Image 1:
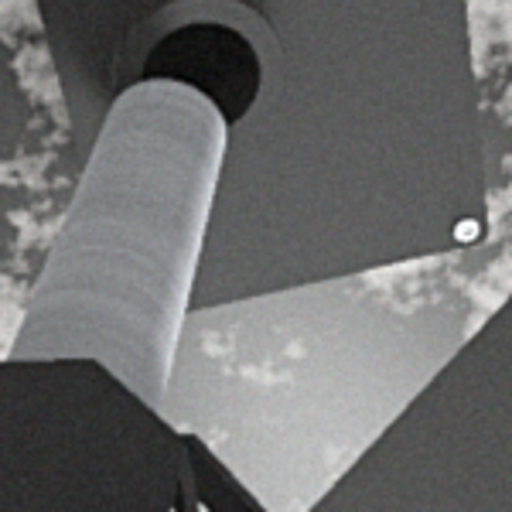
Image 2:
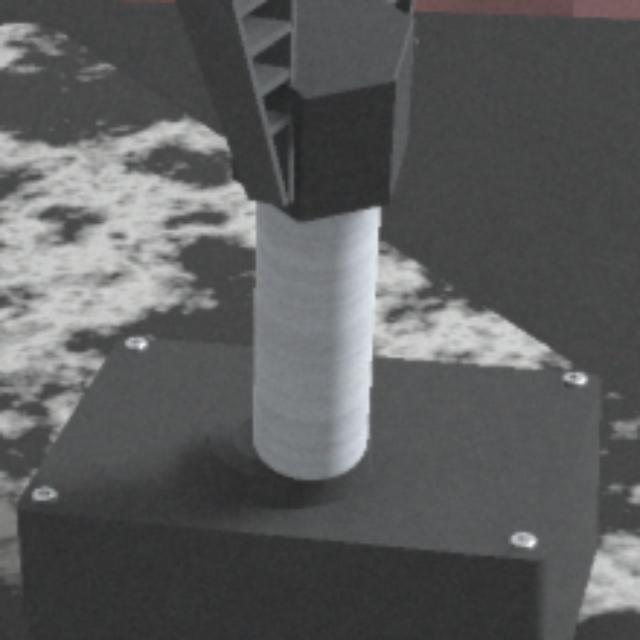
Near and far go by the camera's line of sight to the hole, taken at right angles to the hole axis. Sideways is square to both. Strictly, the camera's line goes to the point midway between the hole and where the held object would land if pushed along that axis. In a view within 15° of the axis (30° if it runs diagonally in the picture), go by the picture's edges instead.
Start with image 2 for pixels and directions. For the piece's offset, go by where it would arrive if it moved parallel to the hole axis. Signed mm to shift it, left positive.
4 mm
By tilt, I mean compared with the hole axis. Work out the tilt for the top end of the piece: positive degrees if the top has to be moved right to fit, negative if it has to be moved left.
-2°
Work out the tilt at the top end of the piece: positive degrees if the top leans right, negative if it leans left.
+2°
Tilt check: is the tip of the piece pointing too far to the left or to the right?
left
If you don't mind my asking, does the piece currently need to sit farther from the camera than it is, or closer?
farther
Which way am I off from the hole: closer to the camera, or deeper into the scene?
Closer to the camera.
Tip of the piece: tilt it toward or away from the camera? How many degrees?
Toward, 20°
